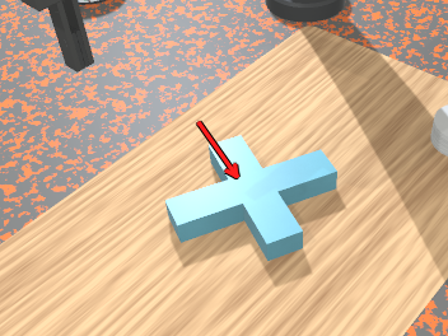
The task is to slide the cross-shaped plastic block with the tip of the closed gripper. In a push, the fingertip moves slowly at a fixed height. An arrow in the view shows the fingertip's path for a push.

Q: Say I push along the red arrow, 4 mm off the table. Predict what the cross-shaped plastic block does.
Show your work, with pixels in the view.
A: The push goes from (199, 123) to (236, 176).
In the view, it goes mostly down.
The center of mass is at (253, 194). Projected to the push's height, it's at (253, 199).
The push's line passes through the center of mass.
Pushing down, through the center of mass, slides it with almost no turn.
Answer: It slides along with almost no turn.
